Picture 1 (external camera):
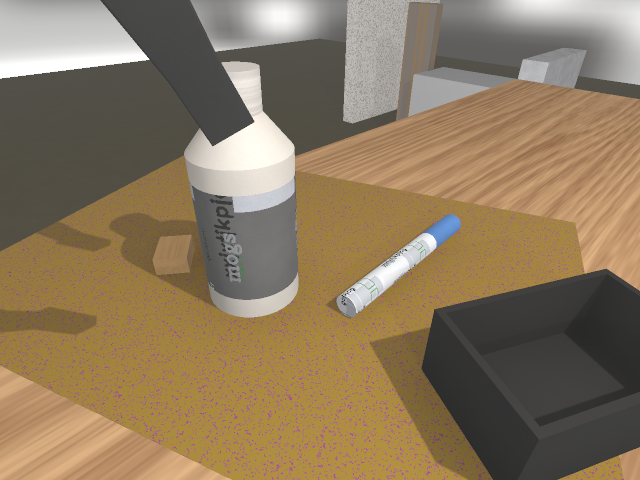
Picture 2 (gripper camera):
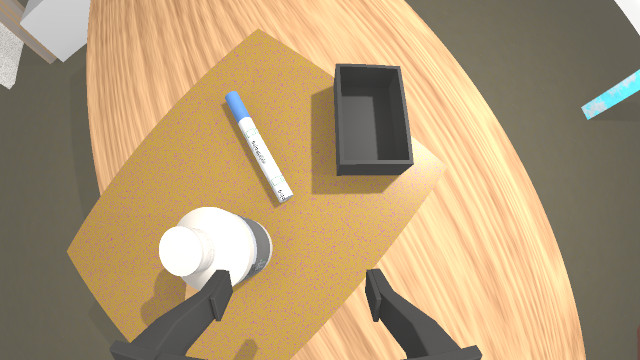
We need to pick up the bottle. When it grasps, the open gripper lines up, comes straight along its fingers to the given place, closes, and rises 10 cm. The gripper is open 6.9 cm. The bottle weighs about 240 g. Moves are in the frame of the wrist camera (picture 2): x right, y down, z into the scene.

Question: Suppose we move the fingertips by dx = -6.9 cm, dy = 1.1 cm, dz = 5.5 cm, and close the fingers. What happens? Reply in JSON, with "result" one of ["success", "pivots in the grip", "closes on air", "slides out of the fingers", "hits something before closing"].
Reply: {"result": "success"}
